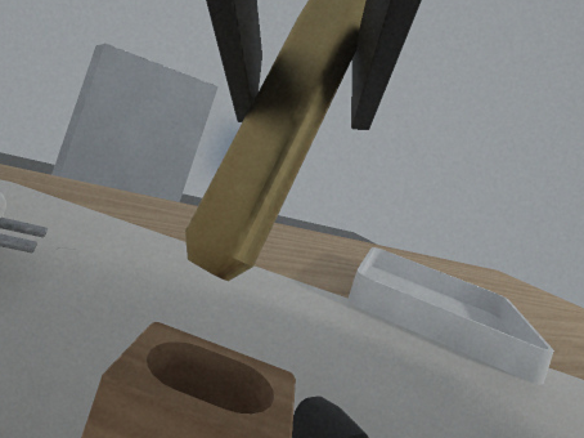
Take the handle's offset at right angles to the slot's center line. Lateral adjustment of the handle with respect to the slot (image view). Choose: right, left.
Right
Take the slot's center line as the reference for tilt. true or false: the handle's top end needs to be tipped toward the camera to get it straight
true
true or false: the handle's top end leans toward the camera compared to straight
false
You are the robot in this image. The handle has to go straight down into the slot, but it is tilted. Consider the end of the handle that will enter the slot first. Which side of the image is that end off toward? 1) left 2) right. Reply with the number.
1
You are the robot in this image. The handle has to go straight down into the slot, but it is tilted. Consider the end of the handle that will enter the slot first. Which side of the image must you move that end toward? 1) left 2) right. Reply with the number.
2
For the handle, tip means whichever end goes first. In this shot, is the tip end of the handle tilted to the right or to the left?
It's tilted to the left.
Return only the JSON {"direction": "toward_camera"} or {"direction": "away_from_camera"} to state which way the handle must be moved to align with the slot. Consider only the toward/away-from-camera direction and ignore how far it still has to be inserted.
{"direction": "toward_camera"}
